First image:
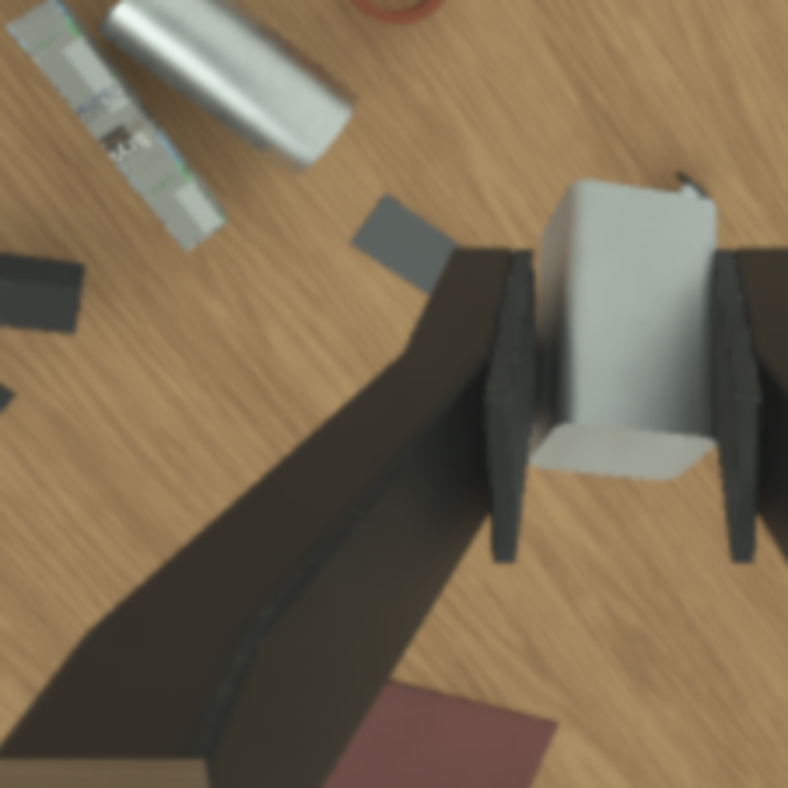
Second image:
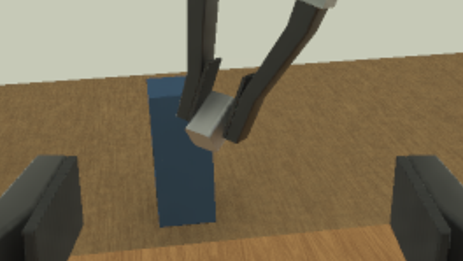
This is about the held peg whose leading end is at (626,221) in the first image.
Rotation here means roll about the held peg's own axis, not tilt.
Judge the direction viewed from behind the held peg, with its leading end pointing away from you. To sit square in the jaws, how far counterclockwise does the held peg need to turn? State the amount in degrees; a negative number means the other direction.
16
